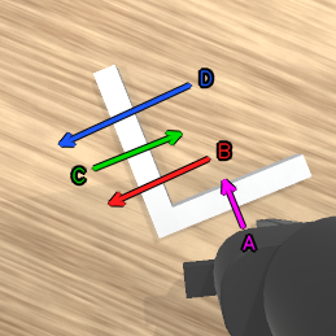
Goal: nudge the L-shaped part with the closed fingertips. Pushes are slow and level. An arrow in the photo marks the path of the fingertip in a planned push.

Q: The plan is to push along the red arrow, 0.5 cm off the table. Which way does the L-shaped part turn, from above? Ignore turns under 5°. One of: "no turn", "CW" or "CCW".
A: no turn
